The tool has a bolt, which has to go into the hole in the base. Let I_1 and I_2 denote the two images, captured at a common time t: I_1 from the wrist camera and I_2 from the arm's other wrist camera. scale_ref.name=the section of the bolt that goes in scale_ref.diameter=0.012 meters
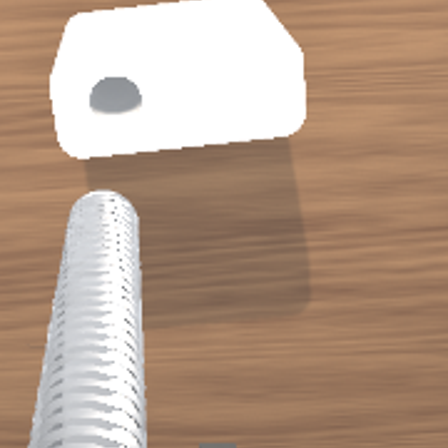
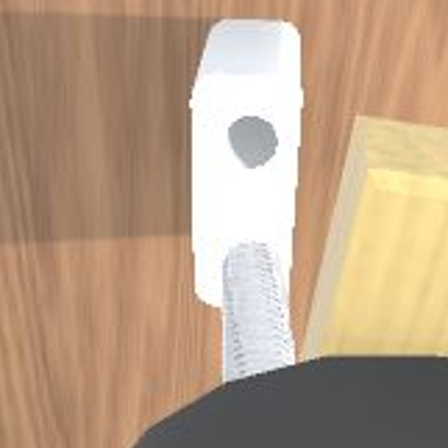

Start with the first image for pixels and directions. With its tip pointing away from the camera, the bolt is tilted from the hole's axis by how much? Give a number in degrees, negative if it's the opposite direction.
4

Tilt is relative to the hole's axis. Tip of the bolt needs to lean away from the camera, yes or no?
No

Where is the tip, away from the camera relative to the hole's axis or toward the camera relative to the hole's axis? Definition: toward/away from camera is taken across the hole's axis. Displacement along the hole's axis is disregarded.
Toward

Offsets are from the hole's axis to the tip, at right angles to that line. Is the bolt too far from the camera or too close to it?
Too close to the camera, by 2.7 mm.
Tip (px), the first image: (103, 221)
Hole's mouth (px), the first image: (115, 100)
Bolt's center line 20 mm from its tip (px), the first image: (98, 284)
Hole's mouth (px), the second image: (251, 142)
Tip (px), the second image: (252, 265)
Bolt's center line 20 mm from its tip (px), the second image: (256, 323)
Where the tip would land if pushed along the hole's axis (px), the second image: (262, 139)
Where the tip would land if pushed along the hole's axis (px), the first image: (111, 90)

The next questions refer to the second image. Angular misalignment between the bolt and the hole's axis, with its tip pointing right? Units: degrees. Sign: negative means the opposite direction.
-4

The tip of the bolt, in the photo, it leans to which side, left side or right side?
left
